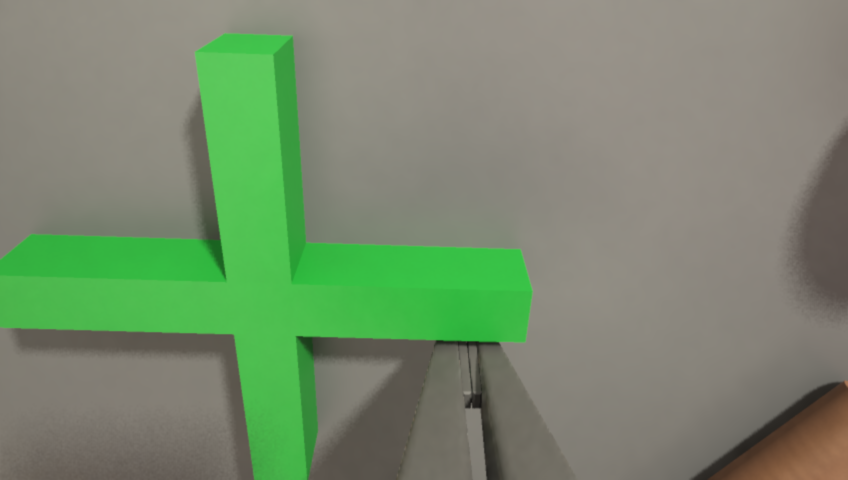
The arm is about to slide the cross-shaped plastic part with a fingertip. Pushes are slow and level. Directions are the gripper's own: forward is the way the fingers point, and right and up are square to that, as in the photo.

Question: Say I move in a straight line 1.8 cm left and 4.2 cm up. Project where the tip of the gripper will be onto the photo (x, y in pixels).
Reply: [388, 191]

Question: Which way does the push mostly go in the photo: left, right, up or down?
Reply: up

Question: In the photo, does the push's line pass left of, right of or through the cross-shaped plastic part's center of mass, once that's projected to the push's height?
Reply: Right of it

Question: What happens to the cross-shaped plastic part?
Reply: It slides, and turns counterclockwise by about 35° (seen from above).
